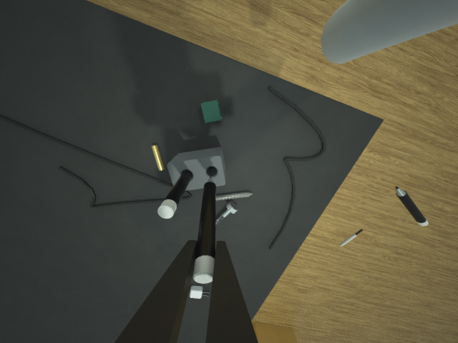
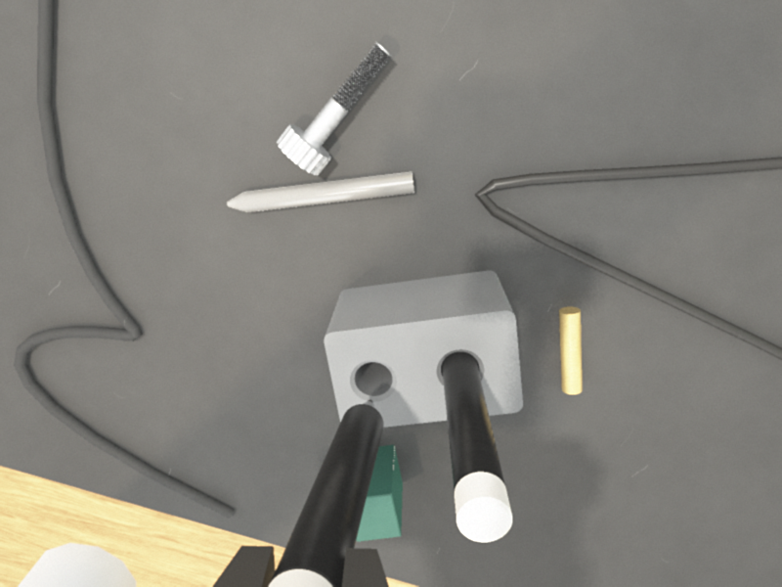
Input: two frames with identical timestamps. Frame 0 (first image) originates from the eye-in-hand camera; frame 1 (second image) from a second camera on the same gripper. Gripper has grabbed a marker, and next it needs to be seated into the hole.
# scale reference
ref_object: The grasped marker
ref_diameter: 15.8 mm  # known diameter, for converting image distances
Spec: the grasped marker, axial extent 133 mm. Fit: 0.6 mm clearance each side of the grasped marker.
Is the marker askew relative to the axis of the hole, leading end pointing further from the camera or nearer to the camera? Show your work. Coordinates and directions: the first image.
If it were straight, the marker would be seen about 24° from end-on
It's seen about 34° from end-on
Its tail end leans 34 - 24 = 10° further from the camera, so its leading end points nearer to the camera
Final answer: nearer

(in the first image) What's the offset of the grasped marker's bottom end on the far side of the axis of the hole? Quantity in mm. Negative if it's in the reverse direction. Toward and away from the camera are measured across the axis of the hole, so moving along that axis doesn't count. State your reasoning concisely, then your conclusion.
The first image: leading end at [210, 176], hole at [211, 171]
The second image: leading end at [370, 401], hole at [373, 381]
Let g be the gap along the axis, d the offset away from the first image's camera, and s the offset to the right in the first image
s ≈ 0.0 mm
In the first image it looks 6.5 mm out along the axis: 0.38 g + 0.92 d = 6.5
In the second image it looks 8.4 mm out along the axis: 0.48 g - 0.87 d - 0.1 s = 8.4
Solving: g = 17.3 mm, d = -0.1 mm
Final answer: -0.1

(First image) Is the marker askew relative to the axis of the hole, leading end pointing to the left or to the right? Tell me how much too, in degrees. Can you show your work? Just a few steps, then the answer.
Leading end at [210, 176]
50 mm back along its center line: [209, 200]
If it were straight, that would be at [206, 194]
The difference has a component of 3.8 px to the right
At about 0.87 px/mm, that's 3.8 / 0.87 = 4.4 mm
Its tail end leans asin(4.4 / 50) = 5° that way, so its leading end points to the left
Final answer: 5° left

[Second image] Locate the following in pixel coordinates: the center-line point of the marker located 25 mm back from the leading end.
[362, 425]

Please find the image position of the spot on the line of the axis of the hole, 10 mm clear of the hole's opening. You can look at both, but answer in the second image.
[371, 392]

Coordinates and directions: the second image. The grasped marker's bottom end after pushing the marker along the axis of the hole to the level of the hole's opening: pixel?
[373, 381]

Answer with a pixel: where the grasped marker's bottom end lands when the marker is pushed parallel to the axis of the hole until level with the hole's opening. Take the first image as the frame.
[211, 171]

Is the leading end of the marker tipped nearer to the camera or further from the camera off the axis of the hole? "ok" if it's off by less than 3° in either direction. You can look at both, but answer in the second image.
further

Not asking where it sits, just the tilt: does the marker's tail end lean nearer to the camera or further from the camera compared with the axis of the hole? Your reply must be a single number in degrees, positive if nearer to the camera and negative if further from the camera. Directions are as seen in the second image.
9
